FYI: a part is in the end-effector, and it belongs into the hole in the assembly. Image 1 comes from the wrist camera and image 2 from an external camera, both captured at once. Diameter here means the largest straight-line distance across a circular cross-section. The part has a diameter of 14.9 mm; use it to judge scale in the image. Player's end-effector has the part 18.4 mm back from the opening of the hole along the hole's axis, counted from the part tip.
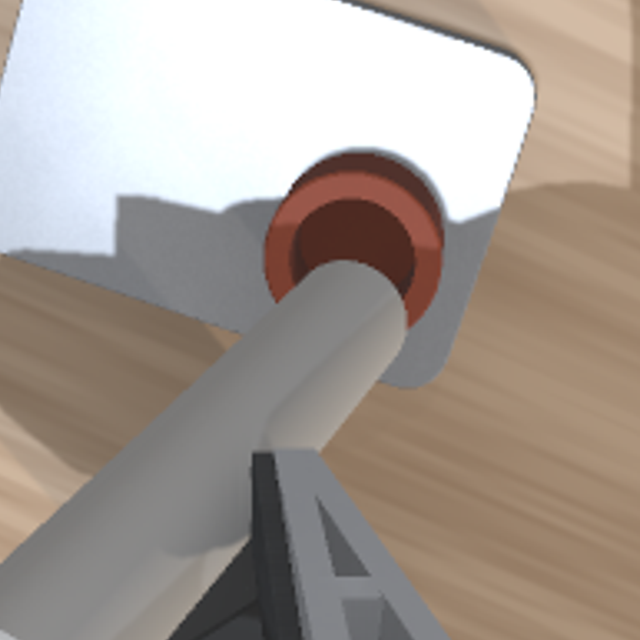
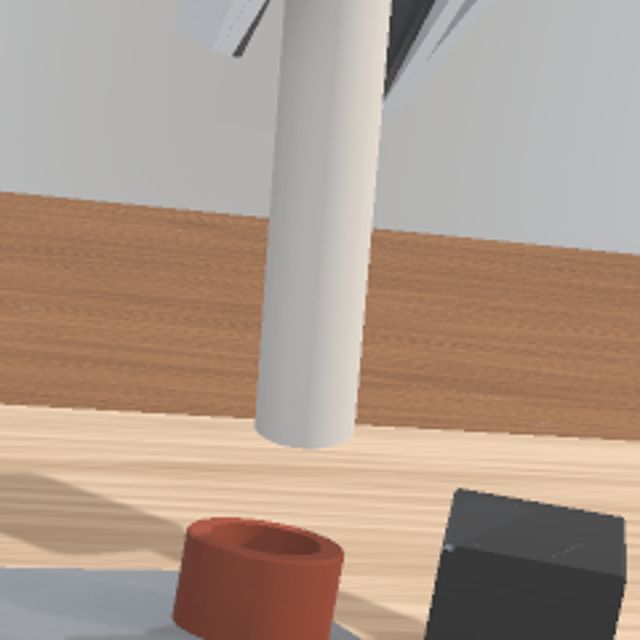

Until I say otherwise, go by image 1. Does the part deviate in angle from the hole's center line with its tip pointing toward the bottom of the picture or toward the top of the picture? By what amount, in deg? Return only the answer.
5 deg up

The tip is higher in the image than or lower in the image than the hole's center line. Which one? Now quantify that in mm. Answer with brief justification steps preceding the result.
Tip at x=349, y=318, hole at x=352, y=261
Gap along the axis ≈ 18.4 mm
Pushed straight in, it lands at x=359, y=281
Its miss has a component of 19.5 px toward the bottom of the picture
Scale that way ≈ 7.23 px/mm
Offset = 19.5 / 7.23 = 2.7 mm
So: 2.7 mm lower

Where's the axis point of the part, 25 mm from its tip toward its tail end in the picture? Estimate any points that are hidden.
x=281, y=392

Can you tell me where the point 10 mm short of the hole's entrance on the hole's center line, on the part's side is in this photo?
x=346, y=279

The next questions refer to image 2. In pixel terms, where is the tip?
x=304, y=428

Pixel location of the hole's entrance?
x=265, y=538

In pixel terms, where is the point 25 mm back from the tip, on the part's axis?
x=316, y=275

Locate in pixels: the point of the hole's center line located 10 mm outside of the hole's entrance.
x=276, y=476

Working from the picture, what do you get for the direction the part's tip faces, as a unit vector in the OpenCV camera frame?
[0.03, 0.88, 0.47]

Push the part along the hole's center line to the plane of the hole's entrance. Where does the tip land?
x=283, y=543

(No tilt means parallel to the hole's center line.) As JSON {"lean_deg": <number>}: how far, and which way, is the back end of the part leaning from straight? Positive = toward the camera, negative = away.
{"lean_deg": 13}

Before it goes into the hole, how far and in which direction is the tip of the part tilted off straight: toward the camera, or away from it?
13° away from the camera
